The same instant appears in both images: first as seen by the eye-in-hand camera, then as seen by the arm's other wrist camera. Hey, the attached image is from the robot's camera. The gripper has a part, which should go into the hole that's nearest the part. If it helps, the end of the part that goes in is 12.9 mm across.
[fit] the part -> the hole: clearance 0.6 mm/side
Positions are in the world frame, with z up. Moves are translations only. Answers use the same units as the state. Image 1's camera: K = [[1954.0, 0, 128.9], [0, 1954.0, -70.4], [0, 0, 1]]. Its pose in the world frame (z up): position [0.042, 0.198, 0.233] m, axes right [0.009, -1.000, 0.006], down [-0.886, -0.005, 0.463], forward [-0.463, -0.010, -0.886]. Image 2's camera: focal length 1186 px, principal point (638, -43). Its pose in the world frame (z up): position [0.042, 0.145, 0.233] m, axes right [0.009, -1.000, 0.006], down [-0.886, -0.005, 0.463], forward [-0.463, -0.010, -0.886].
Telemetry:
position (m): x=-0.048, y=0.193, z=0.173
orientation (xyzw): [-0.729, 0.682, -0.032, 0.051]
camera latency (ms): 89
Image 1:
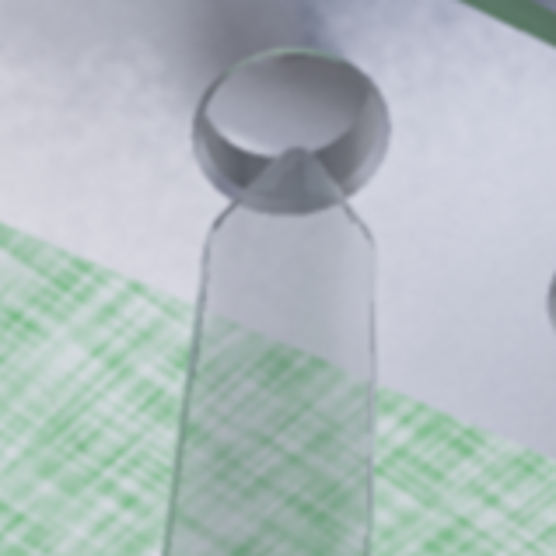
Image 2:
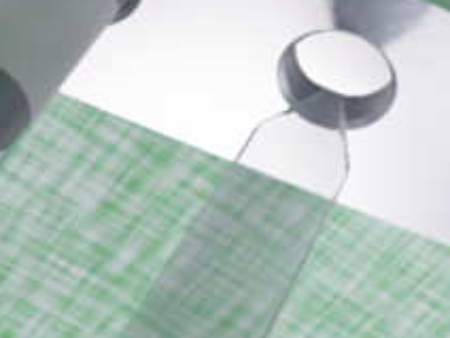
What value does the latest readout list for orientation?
[-0.729, 0.682, -0.032, 0.051]

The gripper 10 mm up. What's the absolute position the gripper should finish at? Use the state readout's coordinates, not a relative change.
x=-0.048, y=0.193, z=0.183

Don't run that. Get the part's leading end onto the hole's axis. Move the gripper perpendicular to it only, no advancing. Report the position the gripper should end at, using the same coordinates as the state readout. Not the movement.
x=-0.048, y=0.193, z=0.173
